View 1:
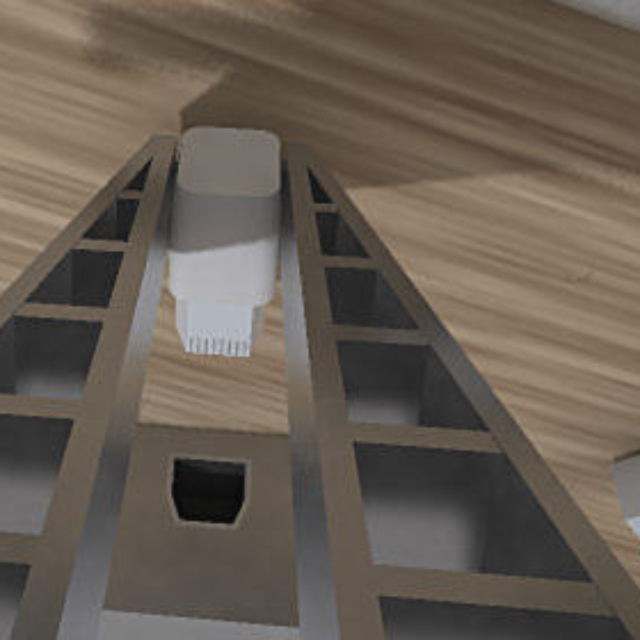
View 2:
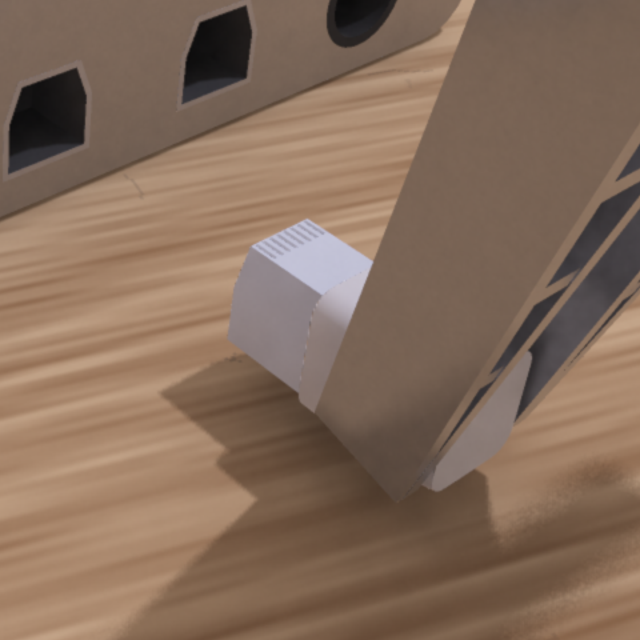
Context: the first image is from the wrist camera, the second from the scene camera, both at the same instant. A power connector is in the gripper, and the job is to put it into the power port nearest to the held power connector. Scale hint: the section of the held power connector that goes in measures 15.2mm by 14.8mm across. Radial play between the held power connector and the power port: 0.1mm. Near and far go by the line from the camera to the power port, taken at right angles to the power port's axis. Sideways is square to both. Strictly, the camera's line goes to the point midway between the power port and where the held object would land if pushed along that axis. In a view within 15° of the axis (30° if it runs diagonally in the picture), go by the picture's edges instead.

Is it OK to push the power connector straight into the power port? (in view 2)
Yes. It's lined up and straight, so slide it straight in.
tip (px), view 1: (219, 323)
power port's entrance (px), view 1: (208, 490)
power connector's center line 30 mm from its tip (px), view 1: (227, 190)
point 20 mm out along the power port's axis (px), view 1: (212, 429)
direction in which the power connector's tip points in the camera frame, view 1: [-0.01, 0.79, 0.62]
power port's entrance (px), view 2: (48, 118)
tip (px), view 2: (271, 275)
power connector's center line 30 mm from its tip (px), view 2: (444, 395)
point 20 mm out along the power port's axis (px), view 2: (131, 176)
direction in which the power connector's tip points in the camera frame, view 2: [-0.62, -0.48, 0.62]
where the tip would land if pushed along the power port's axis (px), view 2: (48, 118)
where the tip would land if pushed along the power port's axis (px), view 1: (208, 490)
